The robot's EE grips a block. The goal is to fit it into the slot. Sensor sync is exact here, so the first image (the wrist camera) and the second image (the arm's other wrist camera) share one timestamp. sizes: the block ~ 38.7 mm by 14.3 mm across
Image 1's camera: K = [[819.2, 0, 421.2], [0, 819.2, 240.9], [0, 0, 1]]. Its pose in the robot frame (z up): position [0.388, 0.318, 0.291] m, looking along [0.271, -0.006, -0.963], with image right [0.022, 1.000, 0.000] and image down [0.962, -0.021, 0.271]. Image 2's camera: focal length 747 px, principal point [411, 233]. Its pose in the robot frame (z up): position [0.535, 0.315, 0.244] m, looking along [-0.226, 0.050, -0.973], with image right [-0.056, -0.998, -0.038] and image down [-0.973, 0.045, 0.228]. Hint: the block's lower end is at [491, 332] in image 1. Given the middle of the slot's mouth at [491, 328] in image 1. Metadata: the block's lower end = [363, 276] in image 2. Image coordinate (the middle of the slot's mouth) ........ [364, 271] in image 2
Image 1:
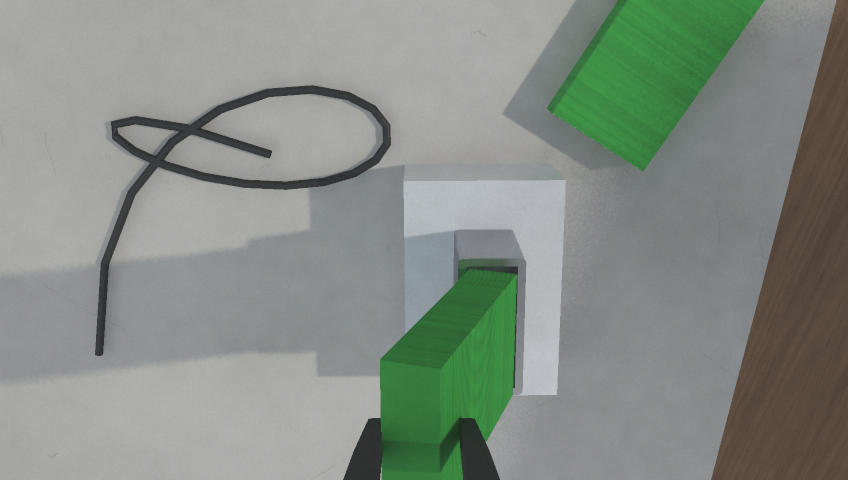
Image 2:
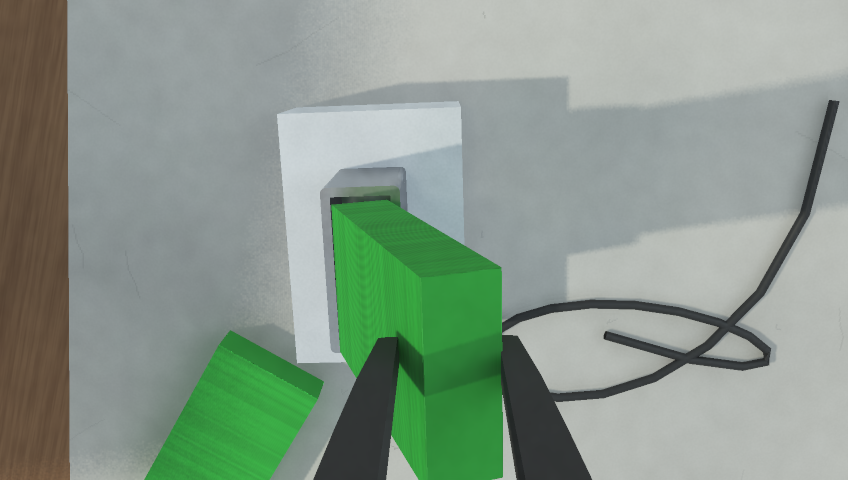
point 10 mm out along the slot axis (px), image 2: [360, 283]
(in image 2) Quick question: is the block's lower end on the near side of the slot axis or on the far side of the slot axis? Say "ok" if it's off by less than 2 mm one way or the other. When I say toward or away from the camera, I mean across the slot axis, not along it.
ok
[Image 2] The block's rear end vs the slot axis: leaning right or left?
right
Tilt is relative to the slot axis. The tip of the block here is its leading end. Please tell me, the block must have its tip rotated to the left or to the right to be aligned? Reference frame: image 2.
To the right.
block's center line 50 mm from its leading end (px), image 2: [426, 343]
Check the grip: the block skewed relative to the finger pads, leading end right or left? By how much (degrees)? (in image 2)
left, 20°
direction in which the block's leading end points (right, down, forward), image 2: [-0.30, -0.20, 0.93]
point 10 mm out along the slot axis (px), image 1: [493, 341]
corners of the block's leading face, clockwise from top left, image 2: [331, 204], [386, 199], [392, 343], [339, 351]
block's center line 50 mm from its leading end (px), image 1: [438, 405]
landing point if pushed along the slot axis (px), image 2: [364, 272]
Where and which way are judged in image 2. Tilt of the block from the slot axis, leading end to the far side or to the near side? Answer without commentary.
far side
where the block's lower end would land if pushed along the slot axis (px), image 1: [490, 327]
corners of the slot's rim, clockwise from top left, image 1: [466, 266], [517, 266], [514, 387], [465, 388]
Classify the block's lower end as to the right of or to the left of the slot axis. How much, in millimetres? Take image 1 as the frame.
0.0 mm
